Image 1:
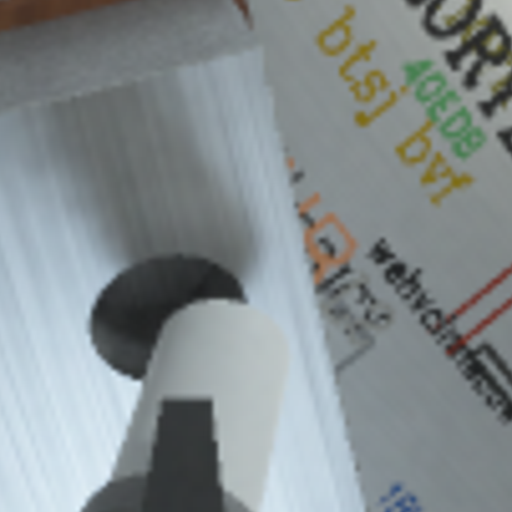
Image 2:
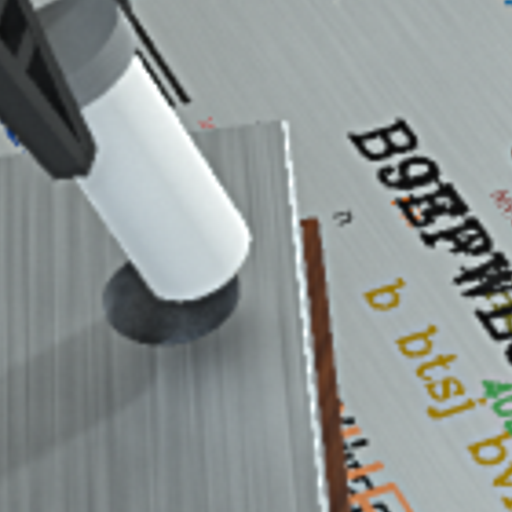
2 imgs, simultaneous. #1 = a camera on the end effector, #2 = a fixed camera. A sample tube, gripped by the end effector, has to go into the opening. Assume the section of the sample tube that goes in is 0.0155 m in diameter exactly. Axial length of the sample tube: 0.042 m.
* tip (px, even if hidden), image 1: (225, 349)
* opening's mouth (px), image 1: (169, 320)
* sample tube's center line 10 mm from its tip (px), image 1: (212, 396)
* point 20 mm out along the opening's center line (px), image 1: (201, 414)
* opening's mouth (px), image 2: (170, 295)
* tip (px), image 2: (201, 263)
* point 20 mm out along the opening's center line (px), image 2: (150, 190)
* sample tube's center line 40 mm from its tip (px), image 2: (60, 50)
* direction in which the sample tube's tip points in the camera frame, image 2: [0.47, 0.66, 0.59]
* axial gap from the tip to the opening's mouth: 6.9 mm
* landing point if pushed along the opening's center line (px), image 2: (208, 298)
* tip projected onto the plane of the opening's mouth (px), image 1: (213, 319)
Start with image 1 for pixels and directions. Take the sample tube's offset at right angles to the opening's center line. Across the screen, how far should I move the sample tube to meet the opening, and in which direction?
5.0 mm to the left
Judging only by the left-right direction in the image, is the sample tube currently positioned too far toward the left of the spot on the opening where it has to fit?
No
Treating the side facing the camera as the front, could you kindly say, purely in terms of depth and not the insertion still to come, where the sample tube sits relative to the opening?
Behind it
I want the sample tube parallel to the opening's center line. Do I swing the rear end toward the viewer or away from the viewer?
away
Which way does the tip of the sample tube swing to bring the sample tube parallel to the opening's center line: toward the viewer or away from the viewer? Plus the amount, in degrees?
toward, 6°
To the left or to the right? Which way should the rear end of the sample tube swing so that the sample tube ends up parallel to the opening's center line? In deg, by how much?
right, 19°
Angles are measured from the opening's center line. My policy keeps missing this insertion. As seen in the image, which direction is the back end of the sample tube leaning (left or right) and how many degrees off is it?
Left, 19 degrees
